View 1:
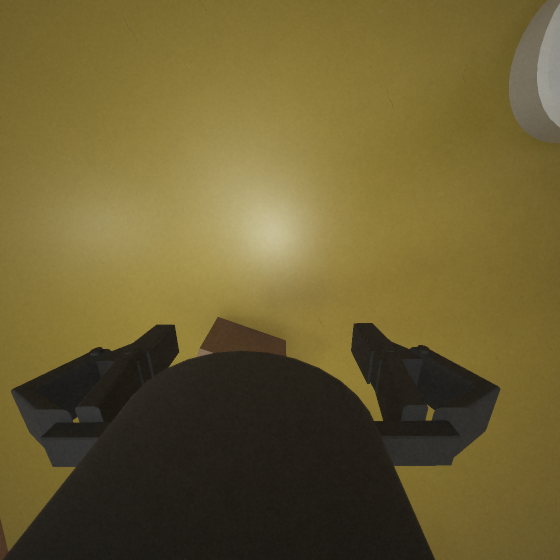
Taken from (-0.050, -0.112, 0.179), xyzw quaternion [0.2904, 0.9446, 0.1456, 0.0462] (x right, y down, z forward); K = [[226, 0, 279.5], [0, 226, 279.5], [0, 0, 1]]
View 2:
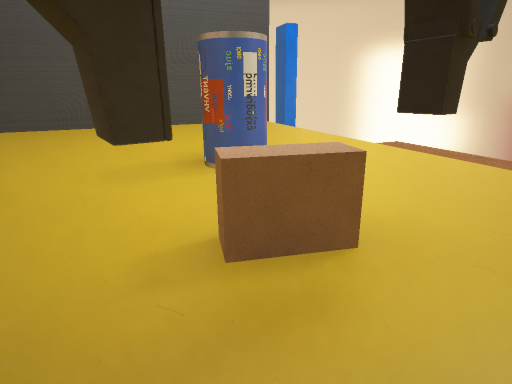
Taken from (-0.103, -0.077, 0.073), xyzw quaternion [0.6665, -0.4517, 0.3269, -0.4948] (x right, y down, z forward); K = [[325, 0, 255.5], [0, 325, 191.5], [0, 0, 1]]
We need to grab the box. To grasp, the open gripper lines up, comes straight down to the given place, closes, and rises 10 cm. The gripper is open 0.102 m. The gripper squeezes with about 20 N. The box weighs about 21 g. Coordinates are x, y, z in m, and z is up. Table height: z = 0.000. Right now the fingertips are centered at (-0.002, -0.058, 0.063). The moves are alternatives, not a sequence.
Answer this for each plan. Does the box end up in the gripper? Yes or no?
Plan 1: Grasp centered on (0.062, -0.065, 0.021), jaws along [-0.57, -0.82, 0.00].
No
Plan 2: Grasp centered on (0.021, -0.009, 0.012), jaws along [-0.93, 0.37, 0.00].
No
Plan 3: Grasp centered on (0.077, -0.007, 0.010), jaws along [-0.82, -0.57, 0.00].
No
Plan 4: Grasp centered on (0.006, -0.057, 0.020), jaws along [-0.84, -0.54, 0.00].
No
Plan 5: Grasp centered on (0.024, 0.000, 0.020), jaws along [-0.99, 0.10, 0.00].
No
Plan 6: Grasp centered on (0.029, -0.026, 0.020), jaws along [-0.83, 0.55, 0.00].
Yes
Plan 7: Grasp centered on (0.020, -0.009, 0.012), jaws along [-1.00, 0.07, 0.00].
No
